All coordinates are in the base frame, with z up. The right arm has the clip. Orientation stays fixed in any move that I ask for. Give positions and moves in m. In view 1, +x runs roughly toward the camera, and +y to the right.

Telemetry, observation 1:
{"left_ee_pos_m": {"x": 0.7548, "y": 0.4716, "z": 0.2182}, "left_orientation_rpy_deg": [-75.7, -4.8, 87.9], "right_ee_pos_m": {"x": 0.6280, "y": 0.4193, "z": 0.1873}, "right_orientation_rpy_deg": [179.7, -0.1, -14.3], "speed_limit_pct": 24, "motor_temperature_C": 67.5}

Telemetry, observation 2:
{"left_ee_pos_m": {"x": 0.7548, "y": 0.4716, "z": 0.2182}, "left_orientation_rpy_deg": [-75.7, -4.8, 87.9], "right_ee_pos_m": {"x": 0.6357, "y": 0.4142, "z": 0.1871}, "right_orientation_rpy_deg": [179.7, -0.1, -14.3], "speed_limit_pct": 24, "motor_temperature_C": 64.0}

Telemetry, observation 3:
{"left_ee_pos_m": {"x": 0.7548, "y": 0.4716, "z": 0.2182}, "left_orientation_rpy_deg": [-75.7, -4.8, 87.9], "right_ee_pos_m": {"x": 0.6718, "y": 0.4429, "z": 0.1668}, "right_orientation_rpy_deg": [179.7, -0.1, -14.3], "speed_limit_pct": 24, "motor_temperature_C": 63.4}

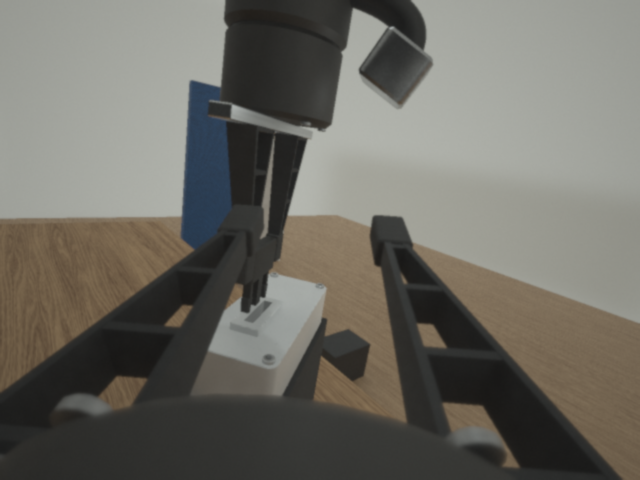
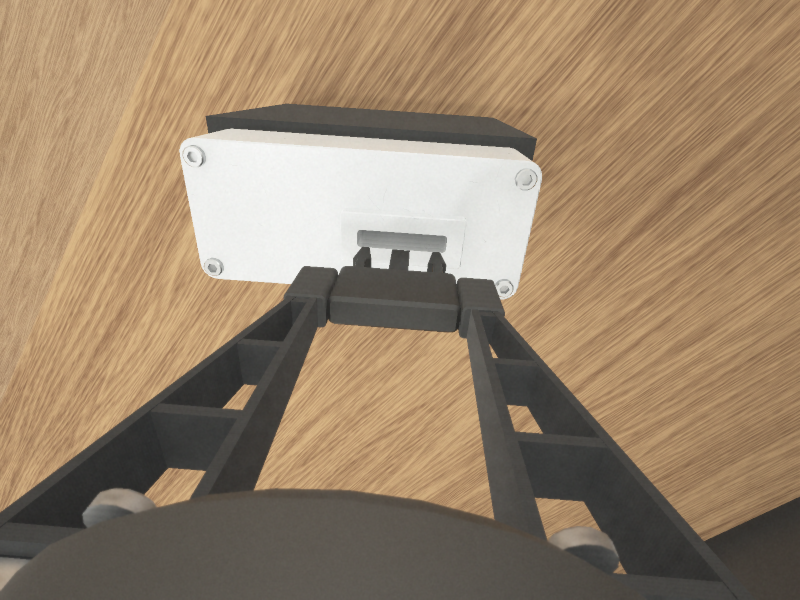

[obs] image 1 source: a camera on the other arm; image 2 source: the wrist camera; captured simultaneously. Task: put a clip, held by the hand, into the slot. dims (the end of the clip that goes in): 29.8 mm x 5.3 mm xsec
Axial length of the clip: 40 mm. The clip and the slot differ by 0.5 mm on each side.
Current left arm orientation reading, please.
[-75.7, -4.8, 87.9]
